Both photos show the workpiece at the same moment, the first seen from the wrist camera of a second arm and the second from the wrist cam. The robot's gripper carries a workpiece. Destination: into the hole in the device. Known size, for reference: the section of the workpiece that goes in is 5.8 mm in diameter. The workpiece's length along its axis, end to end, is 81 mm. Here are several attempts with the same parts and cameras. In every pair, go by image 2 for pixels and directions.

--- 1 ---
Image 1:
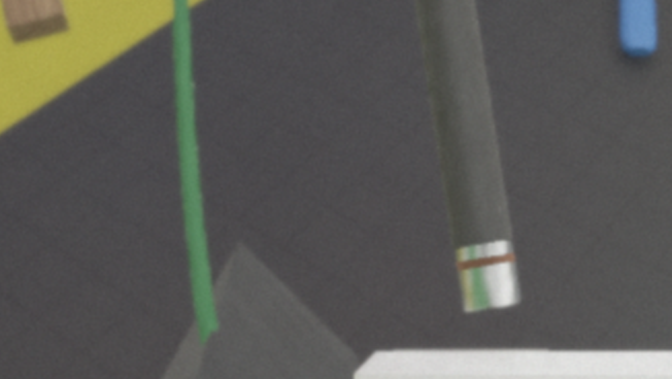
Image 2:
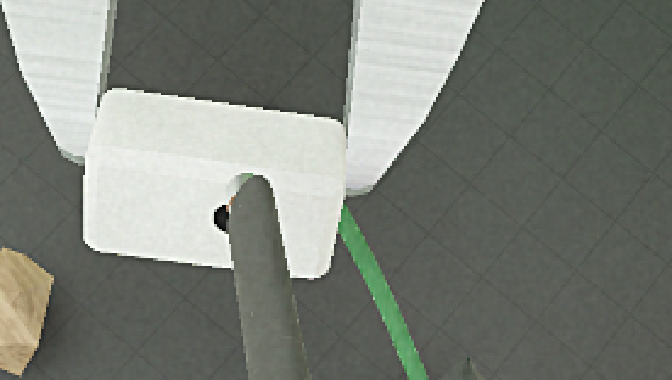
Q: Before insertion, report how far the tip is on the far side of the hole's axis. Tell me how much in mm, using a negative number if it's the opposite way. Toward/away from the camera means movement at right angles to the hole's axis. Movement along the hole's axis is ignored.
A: -9.7
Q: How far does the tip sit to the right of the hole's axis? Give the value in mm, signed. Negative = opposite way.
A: 1.3
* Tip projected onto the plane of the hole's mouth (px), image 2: x=248, y=168
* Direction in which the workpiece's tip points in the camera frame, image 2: [-0.17, -0.65, 0.74]

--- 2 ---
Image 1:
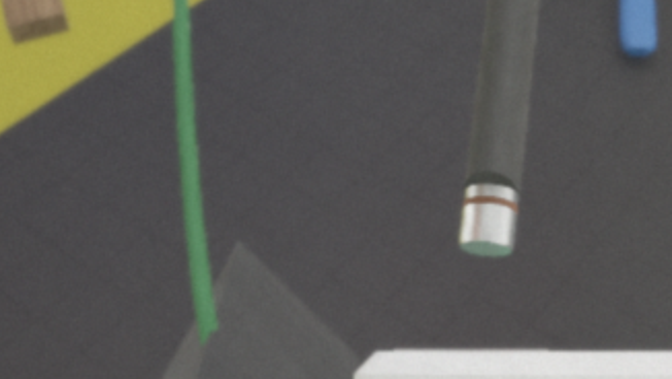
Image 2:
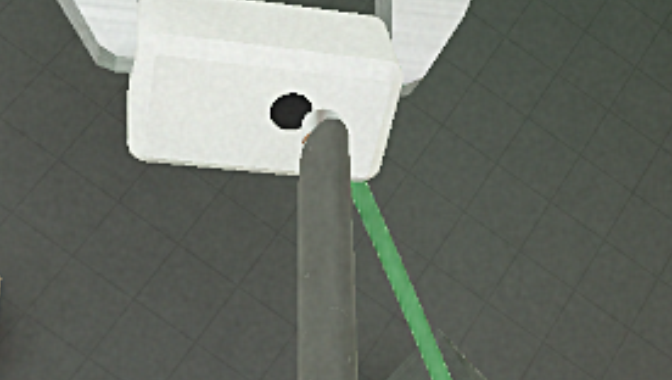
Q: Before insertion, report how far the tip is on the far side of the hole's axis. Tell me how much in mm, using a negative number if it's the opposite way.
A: -3.7
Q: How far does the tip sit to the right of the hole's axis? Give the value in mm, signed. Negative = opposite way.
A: 3.9
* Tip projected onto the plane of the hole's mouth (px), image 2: x=313, y=83
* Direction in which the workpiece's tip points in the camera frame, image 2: [-0.03, -0.76, 0.65]

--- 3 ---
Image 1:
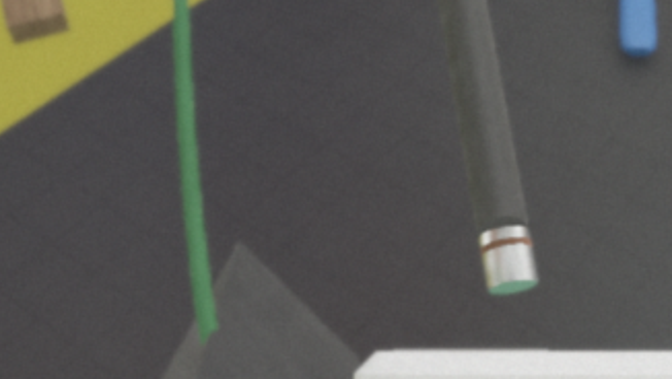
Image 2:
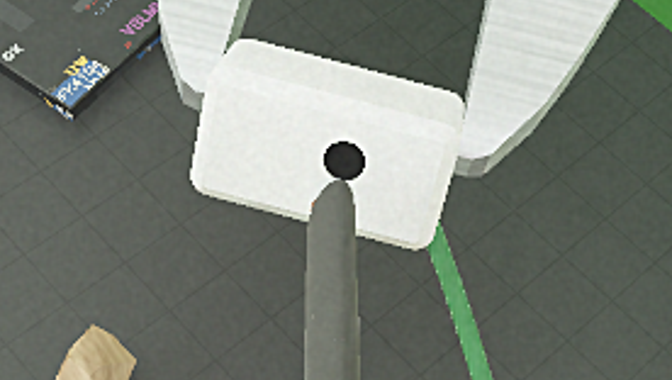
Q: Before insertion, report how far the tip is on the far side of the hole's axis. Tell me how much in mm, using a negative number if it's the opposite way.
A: 2.2
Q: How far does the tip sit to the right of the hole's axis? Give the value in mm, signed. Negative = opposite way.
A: -0.2
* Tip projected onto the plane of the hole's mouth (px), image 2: x=338, y=174
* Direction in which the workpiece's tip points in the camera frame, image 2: [-0.02, -0.64, 0.77]

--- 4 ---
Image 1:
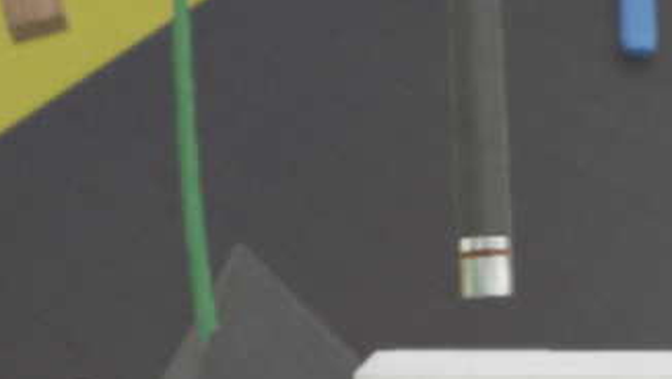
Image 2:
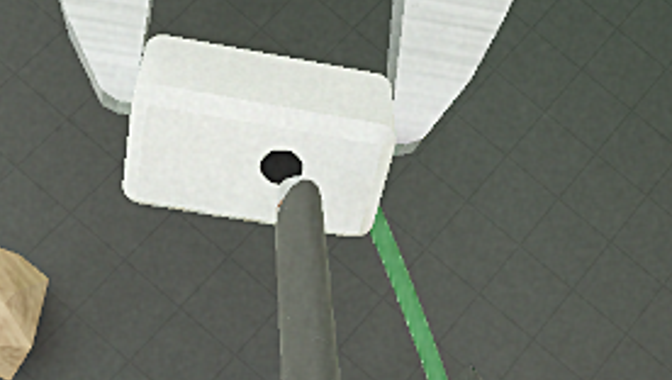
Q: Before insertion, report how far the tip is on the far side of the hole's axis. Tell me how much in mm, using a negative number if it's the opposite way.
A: 0.0
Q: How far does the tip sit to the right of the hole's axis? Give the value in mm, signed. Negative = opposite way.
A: 2.3
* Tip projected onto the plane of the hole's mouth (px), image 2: x=297, y=168
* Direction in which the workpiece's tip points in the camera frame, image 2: [-0.08, -0.64, 0.76]

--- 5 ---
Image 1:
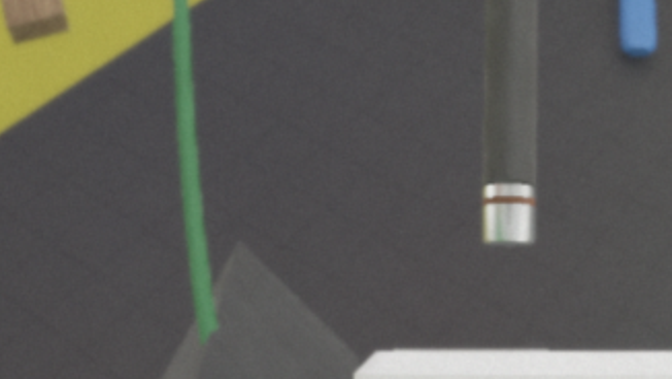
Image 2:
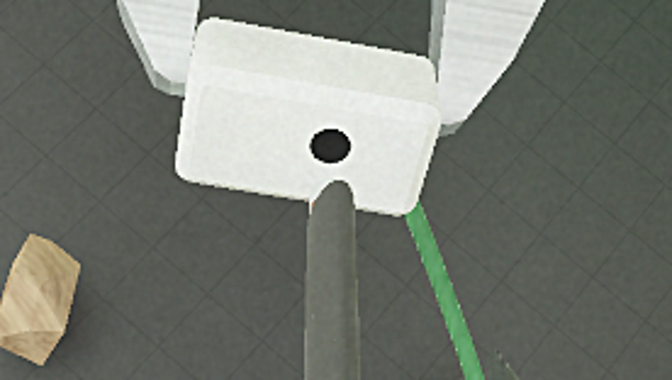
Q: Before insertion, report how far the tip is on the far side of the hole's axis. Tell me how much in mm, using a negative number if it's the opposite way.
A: 0.0
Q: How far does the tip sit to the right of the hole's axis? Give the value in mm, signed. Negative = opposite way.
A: 0.0
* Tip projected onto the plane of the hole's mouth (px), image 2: x=330, y=146
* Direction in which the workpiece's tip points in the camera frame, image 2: [-0.02, -0.64, 0.77]

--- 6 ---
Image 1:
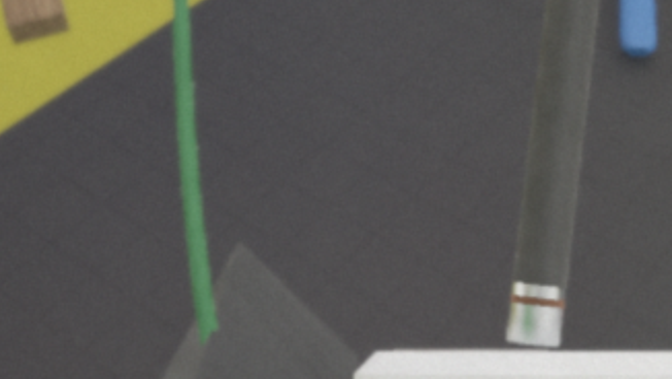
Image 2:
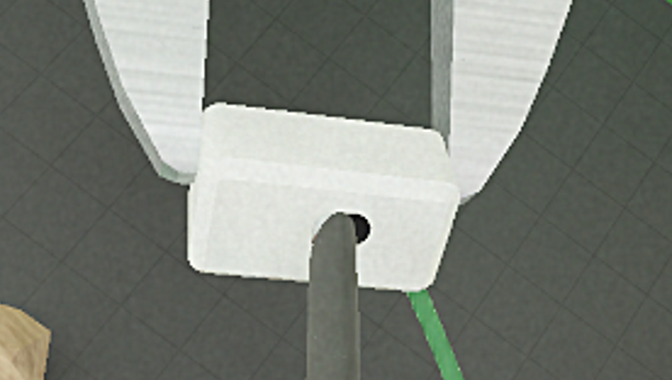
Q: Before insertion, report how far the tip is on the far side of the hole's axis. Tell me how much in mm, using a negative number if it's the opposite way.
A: -1.6
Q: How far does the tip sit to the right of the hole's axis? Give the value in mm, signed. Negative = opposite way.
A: -2.4
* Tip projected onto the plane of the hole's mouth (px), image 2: x=331, y=224
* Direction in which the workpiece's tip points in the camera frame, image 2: [-0.02, -0.58, 0.82]
